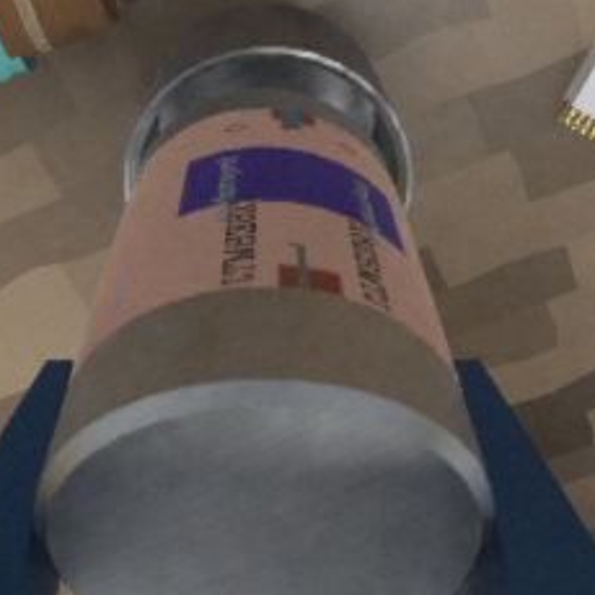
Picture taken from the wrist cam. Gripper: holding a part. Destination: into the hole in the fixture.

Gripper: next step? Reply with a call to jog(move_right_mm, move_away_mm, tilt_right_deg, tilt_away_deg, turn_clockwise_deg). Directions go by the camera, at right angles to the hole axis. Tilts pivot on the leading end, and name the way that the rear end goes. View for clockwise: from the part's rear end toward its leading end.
jog(1.4, -0.6, 0, 0, 0)
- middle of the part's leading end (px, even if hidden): (263, 209)
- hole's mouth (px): (268, 188)
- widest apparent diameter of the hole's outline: 263 px
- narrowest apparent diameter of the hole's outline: 235 px
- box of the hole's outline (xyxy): [136, 61, 398, 297]
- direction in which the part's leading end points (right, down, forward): [0.01, -0.52, 0.86]
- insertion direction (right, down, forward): [0.00, -0.52, 0.86]
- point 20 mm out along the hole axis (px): (269, 228)
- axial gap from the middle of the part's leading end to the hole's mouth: 9.8 mm
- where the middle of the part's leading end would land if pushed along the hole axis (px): (262, 190)
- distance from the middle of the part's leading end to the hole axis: 1.5 mm
